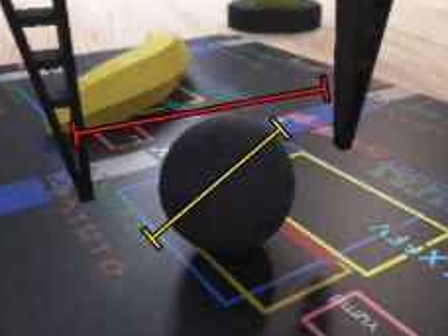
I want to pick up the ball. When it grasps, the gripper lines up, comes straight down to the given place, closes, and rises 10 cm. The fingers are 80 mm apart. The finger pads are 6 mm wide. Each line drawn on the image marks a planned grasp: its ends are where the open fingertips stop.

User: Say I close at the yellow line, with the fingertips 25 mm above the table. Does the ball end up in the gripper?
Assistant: Yes.
